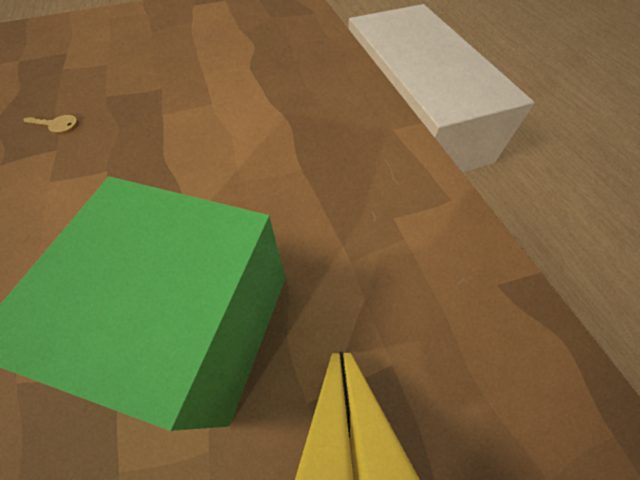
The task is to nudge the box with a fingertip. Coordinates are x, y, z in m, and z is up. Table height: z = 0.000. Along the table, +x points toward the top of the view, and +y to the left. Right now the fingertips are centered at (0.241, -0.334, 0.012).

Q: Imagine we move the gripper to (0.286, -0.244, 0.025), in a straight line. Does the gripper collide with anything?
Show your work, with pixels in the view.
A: Path of the gripper's tip: (341, 362) to (172, 269)
Height above the table: 0.012 m to 0.025 m
After 0.040 m, a finger hits the box at (174, 430).
Answer: Yes

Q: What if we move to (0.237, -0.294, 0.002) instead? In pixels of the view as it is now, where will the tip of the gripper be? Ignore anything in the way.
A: (264, 374)
